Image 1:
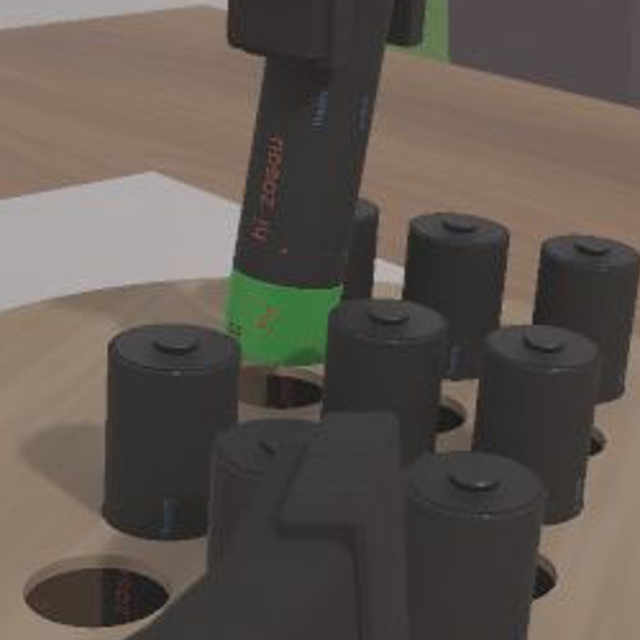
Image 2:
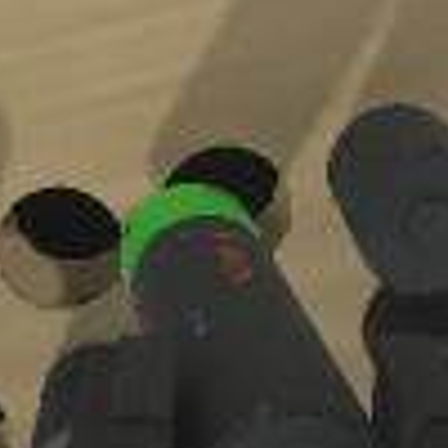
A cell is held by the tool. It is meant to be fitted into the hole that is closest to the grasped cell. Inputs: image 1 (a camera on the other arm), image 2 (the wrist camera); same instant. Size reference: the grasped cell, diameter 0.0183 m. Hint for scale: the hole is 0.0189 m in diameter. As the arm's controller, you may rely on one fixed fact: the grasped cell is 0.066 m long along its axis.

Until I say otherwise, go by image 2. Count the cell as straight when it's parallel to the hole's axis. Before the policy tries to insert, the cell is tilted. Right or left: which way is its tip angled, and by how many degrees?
Left, 7 degrees

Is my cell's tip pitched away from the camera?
No.

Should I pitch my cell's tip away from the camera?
Yes.

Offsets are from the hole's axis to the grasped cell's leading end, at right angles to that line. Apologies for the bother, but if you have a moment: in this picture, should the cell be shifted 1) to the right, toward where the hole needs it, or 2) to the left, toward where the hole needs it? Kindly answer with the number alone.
1

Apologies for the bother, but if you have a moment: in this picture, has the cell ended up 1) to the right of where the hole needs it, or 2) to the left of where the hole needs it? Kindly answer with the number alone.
2

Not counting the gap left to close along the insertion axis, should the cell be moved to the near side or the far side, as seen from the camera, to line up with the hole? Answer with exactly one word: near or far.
near

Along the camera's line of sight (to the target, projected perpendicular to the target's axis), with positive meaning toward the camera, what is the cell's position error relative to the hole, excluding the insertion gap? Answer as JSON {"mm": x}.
{"mm": -2}
